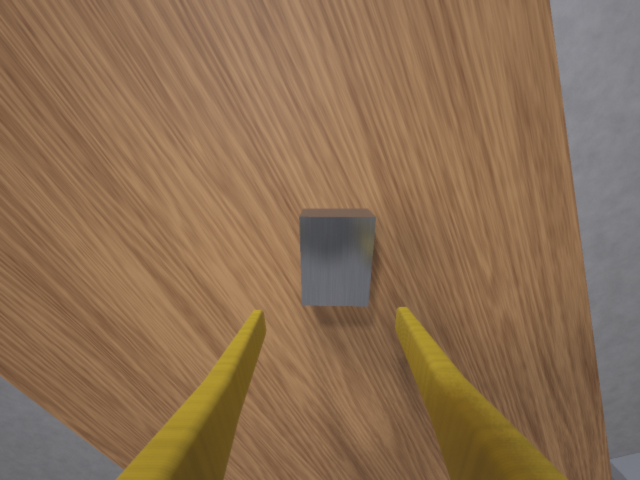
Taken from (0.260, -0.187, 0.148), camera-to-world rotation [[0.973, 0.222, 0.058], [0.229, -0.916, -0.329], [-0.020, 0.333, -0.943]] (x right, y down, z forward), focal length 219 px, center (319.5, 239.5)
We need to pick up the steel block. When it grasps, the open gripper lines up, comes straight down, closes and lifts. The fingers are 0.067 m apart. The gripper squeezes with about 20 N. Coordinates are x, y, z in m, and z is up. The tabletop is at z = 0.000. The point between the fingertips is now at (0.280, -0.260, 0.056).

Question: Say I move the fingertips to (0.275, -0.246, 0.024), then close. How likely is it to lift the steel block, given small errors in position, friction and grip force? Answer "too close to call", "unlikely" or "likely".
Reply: too close to call

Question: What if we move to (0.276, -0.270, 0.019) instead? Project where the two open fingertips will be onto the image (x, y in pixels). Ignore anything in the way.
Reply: (270, 294) and (367, 292)

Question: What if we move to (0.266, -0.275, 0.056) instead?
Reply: (234, 337) and (360, 335)

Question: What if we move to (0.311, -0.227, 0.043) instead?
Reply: (337, 266) and (466, 263)

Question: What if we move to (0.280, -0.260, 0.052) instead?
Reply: (266, 316) and (393, 314)
